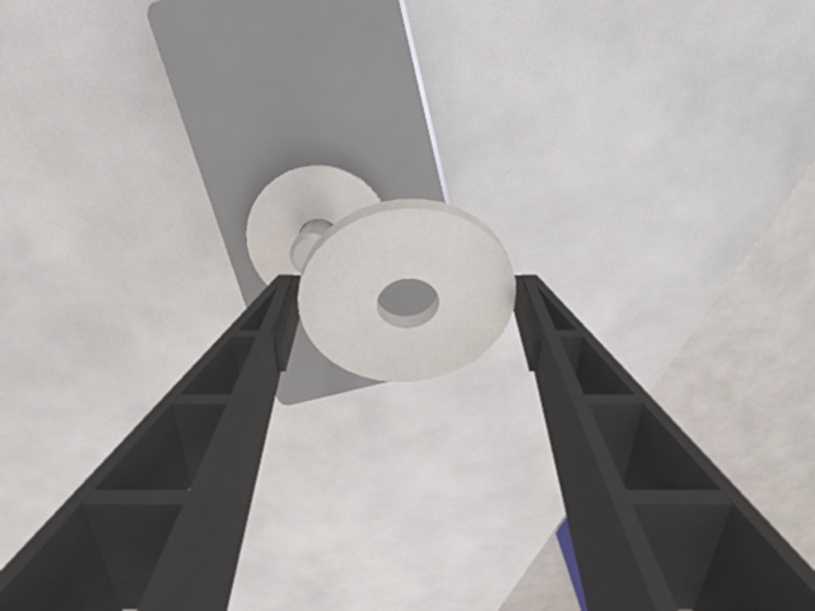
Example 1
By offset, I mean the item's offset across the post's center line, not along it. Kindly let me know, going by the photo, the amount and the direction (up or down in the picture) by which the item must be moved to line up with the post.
Down, 3.1 mm
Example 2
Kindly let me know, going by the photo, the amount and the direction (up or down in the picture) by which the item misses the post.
Up, 3.1 mm
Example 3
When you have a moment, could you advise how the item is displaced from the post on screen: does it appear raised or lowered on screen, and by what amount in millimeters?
Raised, 3.1 mm
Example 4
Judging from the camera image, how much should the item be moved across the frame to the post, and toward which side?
26.9 mm toward the left
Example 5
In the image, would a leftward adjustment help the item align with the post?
Yes
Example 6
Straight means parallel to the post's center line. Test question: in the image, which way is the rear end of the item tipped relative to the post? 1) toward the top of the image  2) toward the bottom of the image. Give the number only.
2
